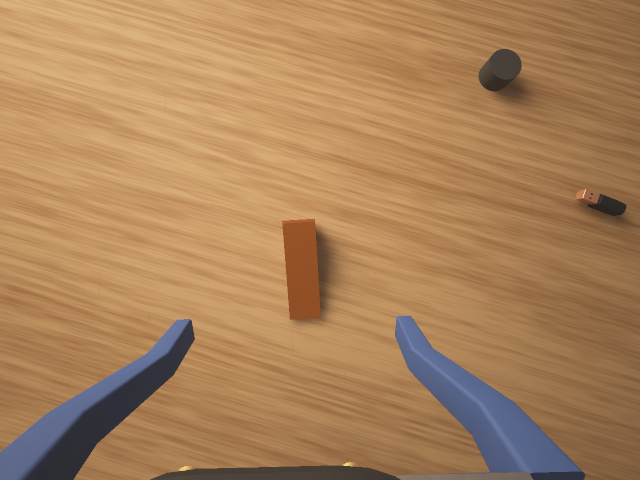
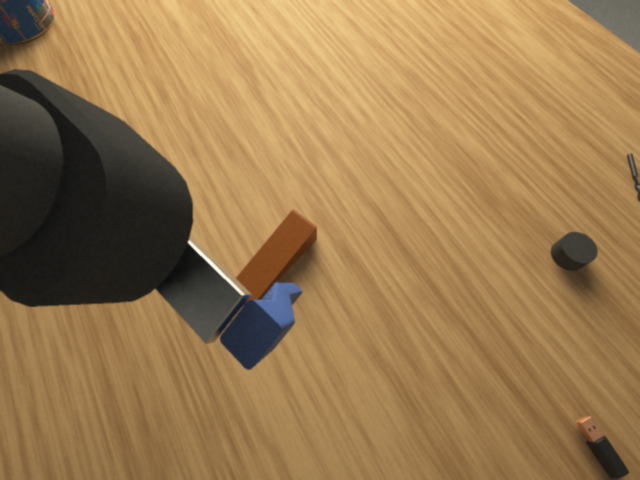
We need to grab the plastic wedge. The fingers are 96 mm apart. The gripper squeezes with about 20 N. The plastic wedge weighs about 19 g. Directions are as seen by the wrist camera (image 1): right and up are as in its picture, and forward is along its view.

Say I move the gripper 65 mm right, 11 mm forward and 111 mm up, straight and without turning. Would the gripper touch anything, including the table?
No

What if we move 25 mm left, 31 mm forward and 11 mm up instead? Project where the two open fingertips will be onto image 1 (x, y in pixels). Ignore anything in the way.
(174, 294) and (339, 292)

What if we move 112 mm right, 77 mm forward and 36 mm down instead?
(390, 346) and (518, 344)

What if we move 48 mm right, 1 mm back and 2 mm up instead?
(294, 326) and (497, 323)

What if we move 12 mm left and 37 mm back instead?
(111, 363) and (389, 358)
